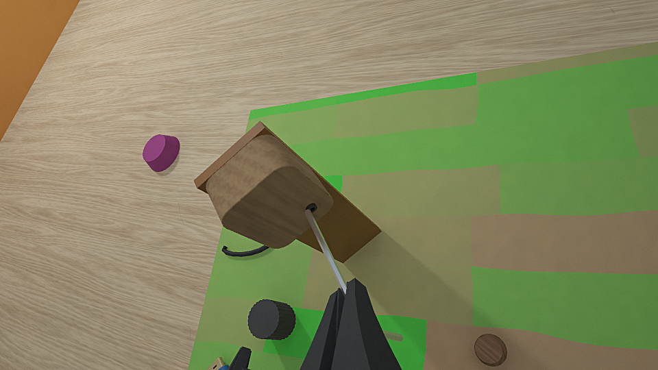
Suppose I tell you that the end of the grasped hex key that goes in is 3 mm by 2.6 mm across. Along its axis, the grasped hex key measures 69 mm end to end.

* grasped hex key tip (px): [307, 211]
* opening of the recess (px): [312, 209]
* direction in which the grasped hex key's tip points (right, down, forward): [-0.35, -0.58, 0.73]
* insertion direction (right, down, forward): [-0.50, -0.66, 0.56]
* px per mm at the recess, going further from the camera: 1.1
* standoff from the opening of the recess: 2.5 mm
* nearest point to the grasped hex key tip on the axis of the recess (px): [314, 212]
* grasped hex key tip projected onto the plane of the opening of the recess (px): [305, 207]
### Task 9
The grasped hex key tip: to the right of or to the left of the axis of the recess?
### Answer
left
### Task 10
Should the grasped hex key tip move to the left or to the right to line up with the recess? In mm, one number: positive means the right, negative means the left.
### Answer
2.6
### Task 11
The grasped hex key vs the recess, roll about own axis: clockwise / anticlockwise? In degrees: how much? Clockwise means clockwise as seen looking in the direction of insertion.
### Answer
Can't tell exactly from this view: probably between 13 degrees clockwise and 60 degrees anticlockwise. A closer look or another angle would help.
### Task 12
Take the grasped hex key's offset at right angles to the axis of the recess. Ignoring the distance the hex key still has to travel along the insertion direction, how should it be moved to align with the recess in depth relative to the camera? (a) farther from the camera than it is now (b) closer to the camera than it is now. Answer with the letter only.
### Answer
a
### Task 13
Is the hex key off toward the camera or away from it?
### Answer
toward
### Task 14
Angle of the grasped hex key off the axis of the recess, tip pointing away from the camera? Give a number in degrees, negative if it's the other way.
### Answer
12
